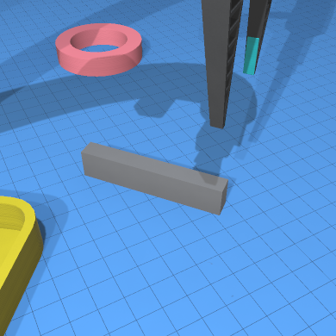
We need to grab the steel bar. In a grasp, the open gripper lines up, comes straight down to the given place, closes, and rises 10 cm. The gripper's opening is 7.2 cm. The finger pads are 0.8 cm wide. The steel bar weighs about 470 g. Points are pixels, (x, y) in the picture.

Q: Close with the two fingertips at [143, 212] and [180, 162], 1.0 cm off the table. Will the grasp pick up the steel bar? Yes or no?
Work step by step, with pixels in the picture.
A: Way in: clear.
The fingers overlap it by 1.7 cm from their tips.
Width at the pads: 1.6 cm
Once gripped, the pads press on it head-on.
Weight: about 470 g
Center of mass: [152, 177], 1.2 cm horizontally from the middle of where it's gripped
The pads can hold that.
Answer: Yes
